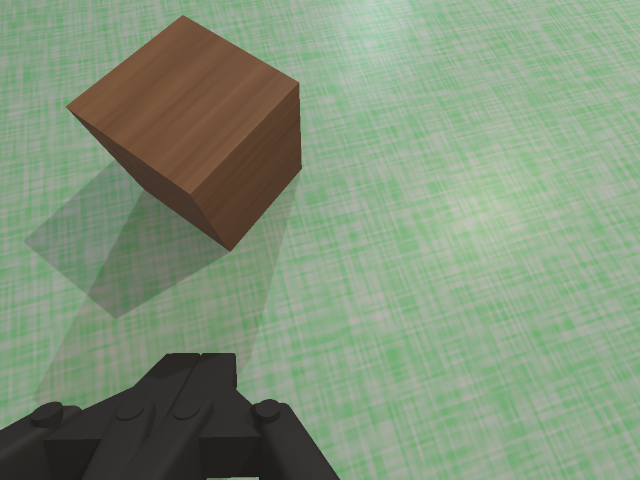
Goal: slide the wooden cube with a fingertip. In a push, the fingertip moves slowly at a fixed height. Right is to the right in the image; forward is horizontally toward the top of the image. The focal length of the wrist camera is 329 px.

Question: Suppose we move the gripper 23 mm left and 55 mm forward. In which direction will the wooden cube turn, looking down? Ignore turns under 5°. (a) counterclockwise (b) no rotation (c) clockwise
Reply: c

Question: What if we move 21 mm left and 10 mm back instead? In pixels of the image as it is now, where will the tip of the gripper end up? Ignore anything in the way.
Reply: (110, 413)

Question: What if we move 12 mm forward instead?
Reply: (207, 322)
